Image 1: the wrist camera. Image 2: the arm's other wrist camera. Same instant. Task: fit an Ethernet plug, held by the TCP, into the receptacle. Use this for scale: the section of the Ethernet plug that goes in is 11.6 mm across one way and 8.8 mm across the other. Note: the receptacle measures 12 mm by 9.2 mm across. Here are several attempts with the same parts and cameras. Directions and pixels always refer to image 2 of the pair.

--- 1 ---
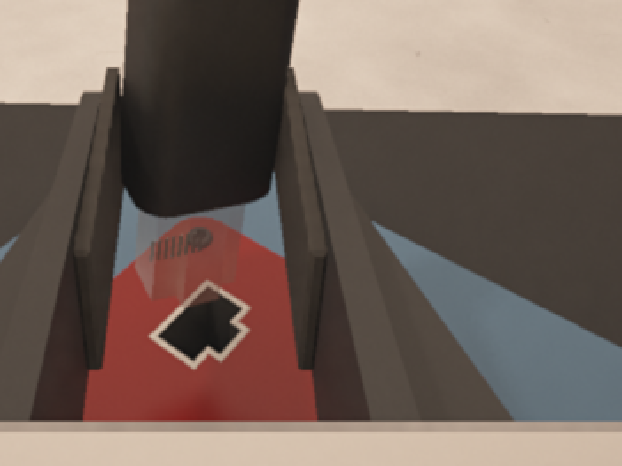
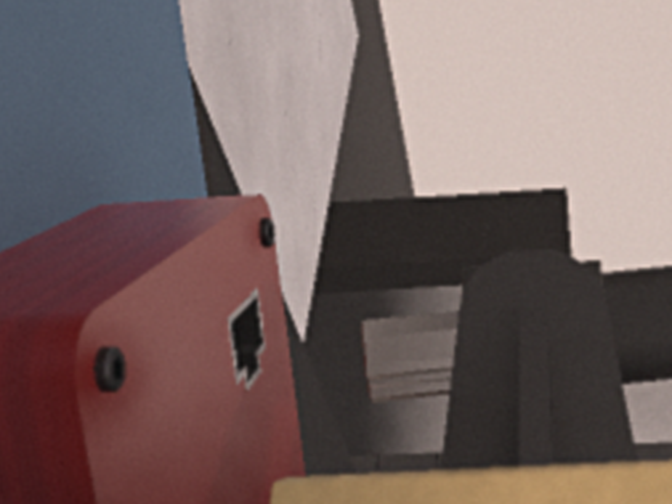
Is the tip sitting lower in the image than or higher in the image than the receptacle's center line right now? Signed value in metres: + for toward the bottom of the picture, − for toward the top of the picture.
0.0036
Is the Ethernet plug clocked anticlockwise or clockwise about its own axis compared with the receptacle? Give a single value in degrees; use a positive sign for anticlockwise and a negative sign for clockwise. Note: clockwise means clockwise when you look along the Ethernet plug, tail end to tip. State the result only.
-29
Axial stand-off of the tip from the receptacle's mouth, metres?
0.0163 m

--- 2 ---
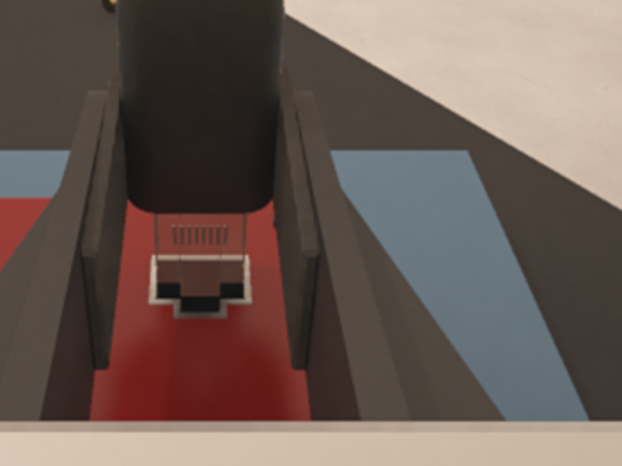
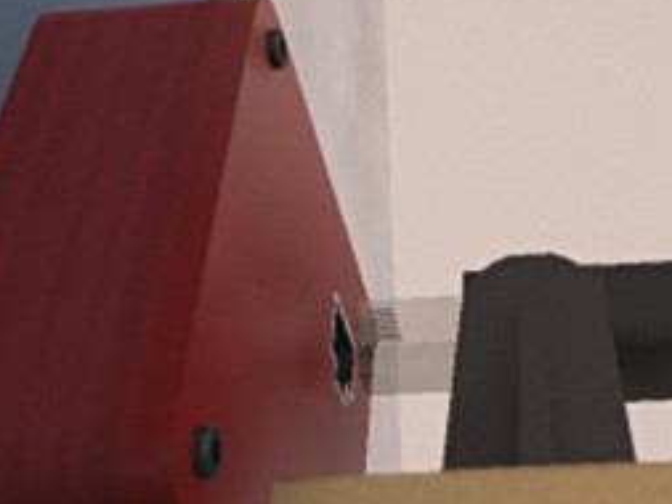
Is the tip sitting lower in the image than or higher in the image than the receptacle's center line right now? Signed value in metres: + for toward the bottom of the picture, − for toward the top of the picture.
0.0000
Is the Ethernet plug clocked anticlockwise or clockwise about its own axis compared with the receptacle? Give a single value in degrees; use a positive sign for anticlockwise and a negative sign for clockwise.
0
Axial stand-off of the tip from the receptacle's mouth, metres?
0.0028 m

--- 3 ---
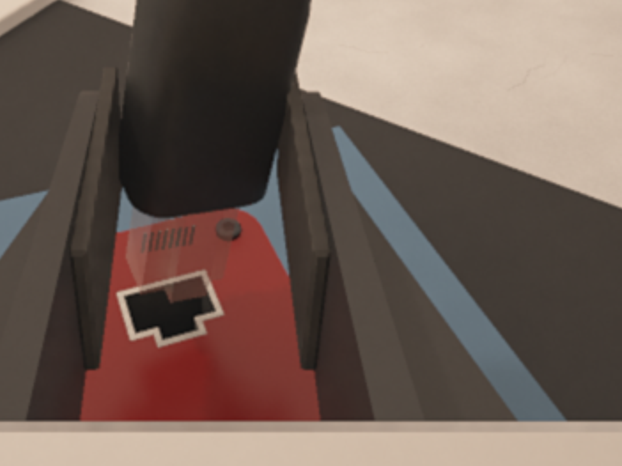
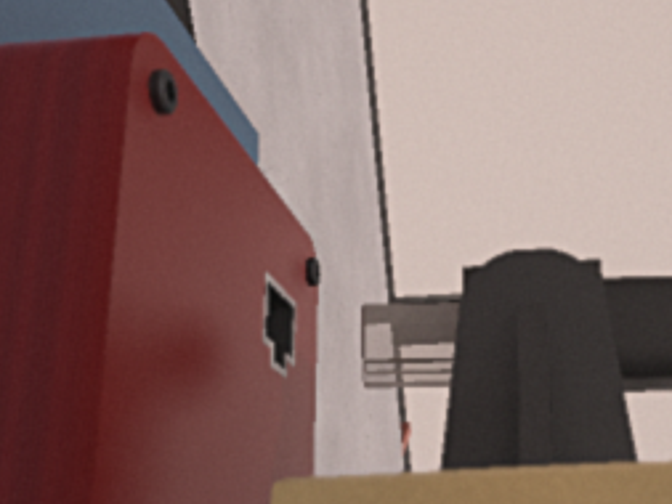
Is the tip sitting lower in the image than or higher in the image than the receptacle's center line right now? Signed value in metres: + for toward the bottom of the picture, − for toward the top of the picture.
0.0030
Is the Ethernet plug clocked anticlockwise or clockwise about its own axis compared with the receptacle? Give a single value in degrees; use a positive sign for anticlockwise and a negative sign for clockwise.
3
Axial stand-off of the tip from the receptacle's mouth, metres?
0.0105 m
